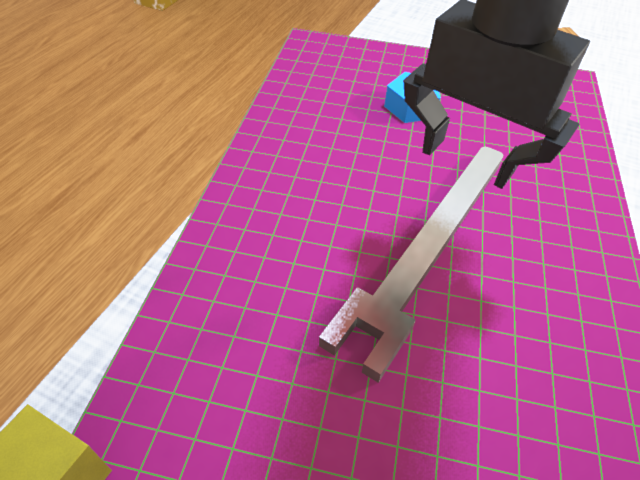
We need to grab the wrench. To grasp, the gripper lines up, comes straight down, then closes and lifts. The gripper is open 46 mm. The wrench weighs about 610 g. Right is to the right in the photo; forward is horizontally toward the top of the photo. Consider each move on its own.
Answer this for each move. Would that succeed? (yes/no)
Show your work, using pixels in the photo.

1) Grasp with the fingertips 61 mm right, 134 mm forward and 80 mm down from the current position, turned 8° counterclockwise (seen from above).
Open fingertips: [459, 127] and [505, 142]
Their height above the table: 10 mm
Way in: clear.
Between the pads: nothing. They close 9 mm to the side of it.
Answer: no

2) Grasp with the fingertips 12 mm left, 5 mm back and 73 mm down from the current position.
Open fingertips: [403, 224] and [455, 252]
Their height above the table: 17 mm
Way in: clear.
Between the pads: nothing. They close 4 mm short of it.
Answer: no
